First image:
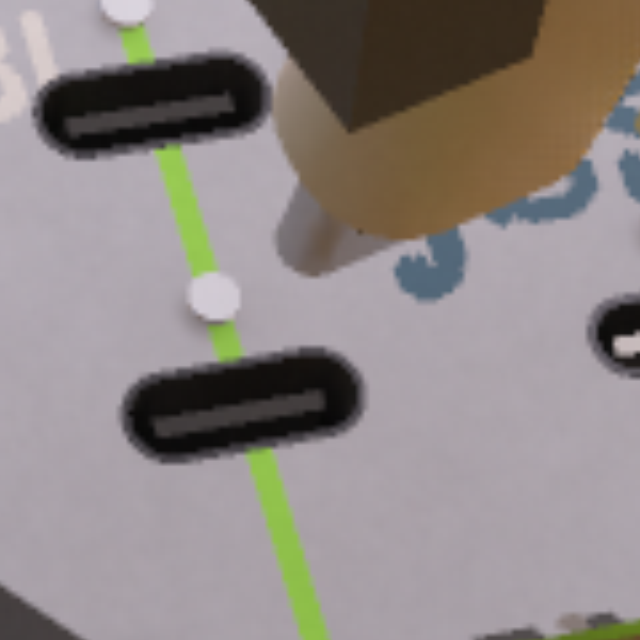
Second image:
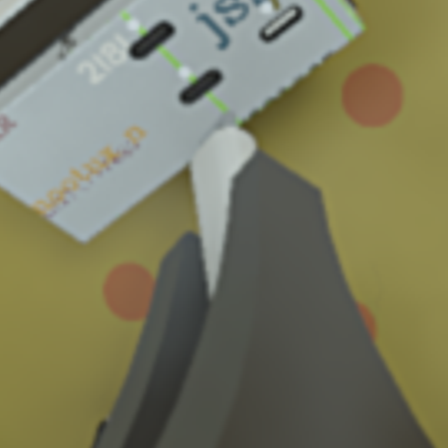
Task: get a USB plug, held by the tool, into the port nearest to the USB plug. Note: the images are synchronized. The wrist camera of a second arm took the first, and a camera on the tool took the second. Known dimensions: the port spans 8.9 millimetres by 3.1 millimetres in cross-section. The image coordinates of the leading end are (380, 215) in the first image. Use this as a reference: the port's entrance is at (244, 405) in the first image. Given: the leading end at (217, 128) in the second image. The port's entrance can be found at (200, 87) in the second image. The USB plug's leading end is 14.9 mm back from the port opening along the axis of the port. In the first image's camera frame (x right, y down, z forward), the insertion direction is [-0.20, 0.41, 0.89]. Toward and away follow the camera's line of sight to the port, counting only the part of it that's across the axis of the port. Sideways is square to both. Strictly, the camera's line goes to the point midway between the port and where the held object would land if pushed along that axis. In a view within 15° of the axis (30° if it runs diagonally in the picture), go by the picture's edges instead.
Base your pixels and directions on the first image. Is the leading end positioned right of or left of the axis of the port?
right
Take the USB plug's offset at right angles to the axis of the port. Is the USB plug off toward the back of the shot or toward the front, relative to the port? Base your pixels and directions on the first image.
Toward the back
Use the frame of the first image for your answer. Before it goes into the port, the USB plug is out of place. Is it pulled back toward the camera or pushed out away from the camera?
Pushed out
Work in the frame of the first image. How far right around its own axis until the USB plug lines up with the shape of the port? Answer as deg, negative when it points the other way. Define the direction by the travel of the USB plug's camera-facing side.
-14
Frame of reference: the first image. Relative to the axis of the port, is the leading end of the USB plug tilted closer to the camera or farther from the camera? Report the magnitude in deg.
0°
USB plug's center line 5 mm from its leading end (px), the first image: (416, 147)
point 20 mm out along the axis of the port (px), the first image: (369, 153)
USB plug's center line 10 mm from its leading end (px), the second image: (225, 165)
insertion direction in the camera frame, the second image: [-0.23, -0.56, 0.79]
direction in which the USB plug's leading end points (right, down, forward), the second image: [-0.23, -0.56, 0.79]
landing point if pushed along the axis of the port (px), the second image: (207, 81)
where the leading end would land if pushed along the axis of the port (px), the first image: (286, 397)
